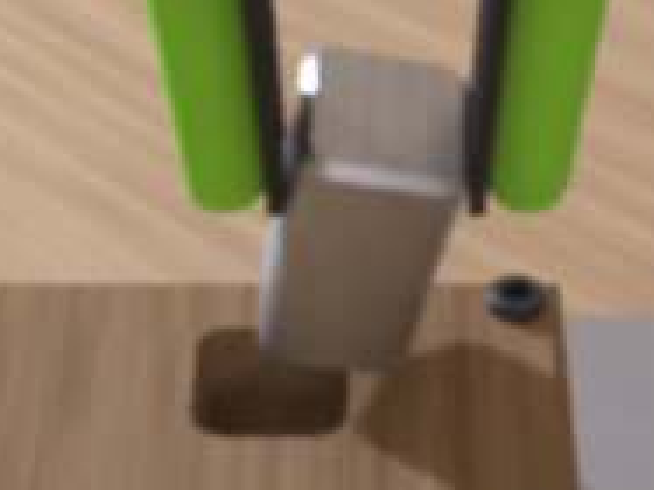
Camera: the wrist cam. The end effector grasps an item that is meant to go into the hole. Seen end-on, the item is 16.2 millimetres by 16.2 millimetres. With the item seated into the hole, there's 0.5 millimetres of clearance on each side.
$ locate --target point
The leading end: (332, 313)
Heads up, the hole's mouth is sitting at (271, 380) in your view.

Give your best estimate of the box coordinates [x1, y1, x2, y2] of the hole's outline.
[188, 327, 349, 436]
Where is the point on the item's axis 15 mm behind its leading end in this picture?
(358, 220)
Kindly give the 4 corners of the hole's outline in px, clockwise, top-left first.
(198, 327), (349, 327), (348, 436), (188, 436)
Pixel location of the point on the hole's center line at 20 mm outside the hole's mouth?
(260, 231)
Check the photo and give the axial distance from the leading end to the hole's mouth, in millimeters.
4.9
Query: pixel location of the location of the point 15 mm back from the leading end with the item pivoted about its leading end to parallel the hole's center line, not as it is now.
(329, 198)
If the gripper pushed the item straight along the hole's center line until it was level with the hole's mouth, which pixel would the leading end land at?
(333, 347)
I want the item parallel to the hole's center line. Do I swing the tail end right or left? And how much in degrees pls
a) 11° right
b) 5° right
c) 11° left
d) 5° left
c
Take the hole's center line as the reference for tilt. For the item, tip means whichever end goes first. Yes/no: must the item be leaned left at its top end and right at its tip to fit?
yes
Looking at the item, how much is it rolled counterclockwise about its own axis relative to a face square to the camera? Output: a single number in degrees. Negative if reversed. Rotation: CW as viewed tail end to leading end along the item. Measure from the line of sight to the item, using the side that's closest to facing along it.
+11
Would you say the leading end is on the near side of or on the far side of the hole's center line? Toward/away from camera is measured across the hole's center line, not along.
far side
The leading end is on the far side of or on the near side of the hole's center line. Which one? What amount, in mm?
4.8 mm to the far side
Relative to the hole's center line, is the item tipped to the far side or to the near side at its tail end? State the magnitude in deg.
11° to the near side
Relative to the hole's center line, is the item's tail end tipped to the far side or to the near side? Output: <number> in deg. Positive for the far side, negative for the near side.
-11
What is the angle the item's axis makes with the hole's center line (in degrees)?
16
